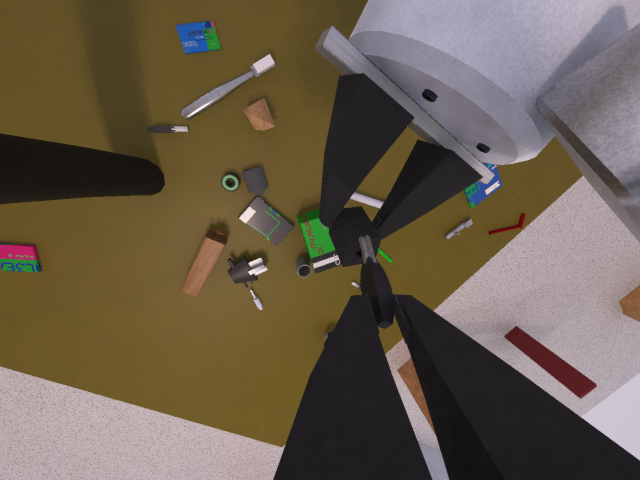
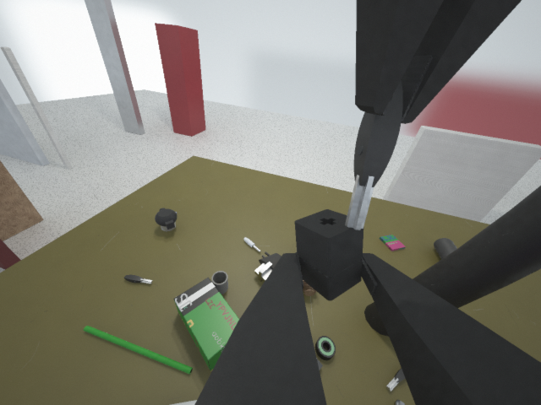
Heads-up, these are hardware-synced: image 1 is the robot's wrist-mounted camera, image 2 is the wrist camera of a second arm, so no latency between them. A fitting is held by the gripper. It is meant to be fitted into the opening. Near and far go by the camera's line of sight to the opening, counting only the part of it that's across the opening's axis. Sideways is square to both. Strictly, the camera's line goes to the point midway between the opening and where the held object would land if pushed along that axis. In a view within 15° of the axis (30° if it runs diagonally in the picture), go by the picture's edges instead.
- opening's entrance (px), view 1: (361,252)
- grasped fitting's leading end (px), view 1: (364,239)
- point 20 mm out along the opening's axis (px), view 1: (379,288)
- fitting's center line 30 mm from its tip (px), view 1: (378,297)
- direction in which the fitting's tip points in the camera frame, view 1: [-0.01, -0.65, 0.76]
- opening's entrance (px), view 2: (327,221)
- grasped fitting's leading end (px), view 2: (353,227)
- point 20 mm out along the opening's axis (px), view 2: (326,163)
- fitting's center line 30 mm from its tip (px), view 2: (379,123)
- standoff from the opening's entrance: 0.1 cm
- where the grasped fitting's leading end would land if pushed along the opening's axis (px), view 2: (353,230)
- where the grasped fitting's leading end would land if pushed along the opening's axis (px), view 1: (363,237)

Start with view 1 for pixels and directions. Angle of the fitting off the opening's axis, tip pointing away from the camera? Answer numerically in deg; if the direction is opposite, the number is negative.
10

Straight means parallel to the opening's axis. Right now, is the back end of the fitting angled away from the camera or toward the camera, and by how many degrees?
Toward the camera, 10 degrees

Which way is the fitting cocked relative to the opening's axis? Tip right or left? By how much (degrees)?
right, 11 deg

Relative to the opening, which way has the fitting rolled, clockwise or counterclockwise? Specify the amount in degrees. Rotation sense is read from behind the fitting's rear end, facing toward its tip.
clockwise, 28 deg

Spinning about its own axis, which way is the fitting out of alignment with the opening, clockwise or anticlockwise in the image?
It's out clockwise.

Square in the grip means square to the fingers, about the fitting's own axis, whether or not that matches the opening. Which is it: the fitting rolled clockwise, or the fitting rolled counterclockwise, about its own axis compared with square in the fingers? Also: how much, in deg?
clockwise, 29 deg

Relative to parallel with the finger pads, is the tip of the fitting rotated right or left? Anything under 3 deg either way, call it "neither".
neither

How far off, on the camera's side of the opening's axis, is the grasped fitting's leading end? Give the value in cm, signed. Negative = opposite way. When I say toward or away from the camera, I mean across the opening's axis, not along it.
0.9

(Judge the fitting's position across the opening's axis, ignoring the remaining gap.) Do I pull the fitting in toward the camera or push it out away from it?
Push it out away from the camera, 9 mm.

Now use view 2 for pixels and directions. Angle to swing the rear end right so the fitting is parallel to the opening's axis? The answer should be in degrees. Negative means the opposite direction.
-11

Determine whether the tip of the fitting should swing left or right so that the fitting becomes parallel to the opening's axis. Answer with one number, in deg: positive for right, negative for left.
11
